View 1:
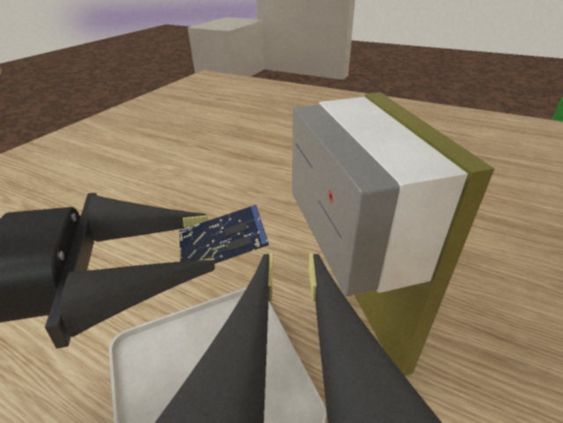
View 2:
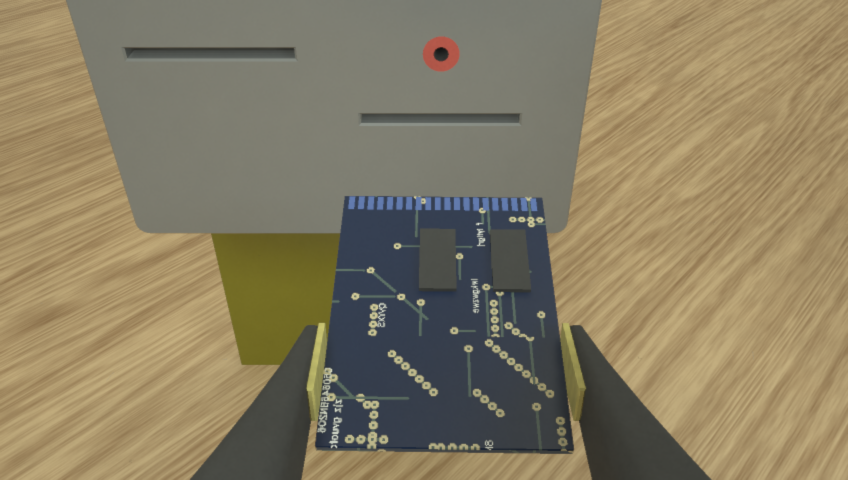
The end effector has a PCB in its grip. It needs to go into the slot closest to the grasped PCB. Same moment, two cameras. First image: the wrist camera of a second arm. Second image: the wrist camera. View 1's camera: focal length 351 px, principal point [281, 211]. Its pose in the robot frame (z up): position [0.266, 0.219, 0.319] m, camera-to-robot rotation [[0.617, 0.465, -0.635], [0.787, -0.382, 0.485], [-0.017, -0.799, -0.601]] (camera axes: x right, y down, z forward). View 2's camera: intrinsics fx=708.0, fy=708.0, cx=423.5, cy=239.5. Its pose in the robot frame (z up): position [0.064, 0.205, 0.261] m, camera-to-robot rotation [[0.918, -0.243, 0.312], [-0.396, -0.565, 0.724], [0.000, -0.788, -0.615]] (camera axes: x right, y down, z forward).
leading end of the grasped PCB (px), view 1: [262, 223]
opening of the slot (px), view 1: [328, 218]
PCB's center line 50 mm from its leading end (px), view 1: [188, 248]
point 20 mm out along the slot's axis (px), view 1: [301, 223]
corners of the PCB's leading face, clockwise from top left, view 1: [256, 204], [256, 206], [269, 244], [268, 243]
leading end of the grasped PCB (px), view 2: [443, 198]
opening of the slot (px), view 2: [440, 119]
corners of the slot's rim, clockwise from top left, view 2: [360, 114], [520, 114], [519, 123], [360, 123]
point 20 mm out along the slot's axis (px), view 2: [441, 158]
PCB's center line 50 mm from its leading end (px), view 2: [444, 417]
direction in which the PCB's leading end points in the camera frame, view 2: [0.02, -0.77, 0.64]
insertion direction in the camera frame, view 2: [0.00, -0.62, 0.79]
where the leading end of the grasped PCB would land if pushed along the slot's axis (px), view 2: [439, 98]
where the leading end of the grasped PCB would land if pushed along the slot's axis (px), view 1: [329, 211]

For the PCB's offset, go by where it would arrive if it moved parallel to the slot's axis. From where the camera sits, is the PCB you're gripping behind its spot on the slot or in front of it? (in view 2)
In front

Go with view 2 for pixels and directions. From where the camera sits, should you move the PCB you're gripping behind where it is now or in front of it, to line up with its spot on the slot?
Behind

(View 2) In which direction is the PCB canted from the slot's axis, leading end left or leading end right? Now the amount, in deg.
right, 1 deg

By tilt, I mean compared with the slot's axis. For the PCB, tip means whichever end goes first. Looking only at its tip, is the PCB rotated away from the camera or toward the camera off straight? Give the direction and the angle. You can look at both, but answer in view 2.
Toward the camera, 12°
